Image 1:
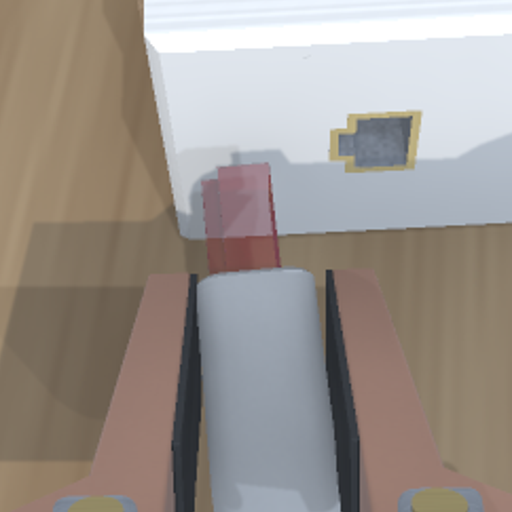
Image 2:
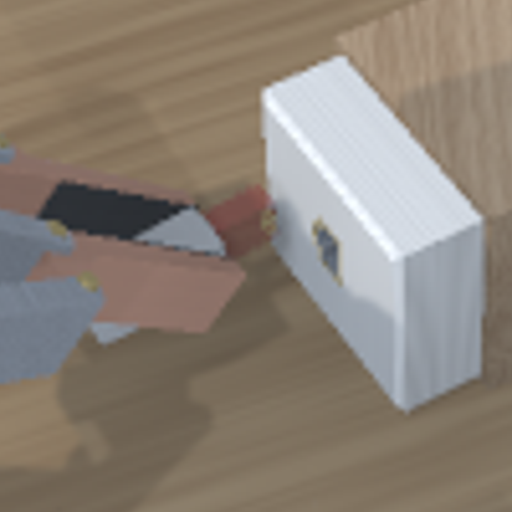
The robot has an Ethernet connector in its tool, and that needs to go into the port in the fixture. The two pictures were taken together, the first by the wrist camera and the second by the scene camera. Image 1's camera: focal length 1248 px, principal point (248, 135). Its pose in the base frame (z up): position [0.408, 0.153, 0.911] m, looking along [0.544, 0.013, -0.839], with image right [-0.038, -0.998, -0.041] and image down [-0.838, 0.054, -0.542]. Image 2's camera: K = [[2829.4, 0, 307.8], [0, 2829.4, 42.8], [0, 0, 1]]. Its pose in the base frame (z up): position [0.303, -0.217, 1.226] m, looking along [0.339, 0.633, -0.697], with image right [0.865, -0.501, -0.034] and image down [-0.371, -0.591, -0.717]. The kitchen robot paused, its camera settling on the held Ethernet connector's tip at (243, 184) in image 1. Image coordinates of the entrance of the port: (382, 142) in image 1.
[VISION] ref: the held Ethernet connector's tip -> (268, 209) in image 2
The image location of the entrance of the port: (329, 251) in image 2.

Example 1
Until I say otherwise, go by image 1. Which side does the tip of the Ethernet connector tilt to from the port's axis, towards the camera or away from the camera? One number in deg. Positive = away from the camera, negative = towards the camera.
-4
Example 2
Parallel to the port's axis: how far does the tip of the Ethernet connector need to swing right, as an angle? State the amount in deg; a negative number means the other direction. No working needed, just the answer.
+3
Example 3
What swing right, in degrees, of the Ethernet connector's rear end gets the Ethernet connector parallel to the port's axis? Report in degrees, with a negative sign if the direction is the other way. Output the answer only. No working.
-3
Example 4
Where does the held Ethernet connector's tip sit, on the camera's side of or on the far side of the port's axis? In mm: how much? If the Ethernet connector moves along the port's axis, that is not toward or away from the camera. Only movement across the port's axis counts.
far side, 0.3 mm
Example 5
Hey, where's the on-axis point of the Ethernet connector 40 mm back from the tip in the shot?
(275, 490)
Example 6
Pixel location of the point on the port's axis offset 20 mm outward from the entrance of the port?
(397, 278)
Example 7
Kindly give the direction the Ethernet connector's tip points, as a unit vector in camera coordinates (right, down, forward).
[-0.09, -0.87, 0.49]
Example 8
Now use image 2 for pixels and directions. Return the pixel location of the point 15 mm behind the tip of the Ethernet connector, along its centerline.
(210, 241)
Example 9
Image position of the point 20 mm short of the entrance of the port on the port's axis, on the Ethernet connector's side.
(248, 288)
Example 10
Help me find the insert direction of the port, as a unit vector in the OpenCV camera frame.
[0.86, -0.37, 0.34]
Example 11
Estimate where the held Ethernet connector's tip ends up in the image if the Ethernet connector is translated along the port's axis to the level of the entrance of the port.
(287, 200)
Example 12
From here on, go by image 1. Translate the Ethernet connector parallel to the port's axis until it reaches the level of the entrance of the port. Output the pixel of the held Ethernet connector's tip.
(242, 154)
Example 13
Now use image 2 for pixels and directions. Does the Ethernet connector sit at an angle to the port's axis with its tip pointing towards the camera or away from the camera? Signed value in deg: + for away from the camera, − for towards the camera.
-1
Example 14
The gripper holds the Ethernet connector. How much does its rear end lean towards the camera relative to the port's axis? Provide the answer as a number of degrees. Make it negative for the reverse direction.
-1
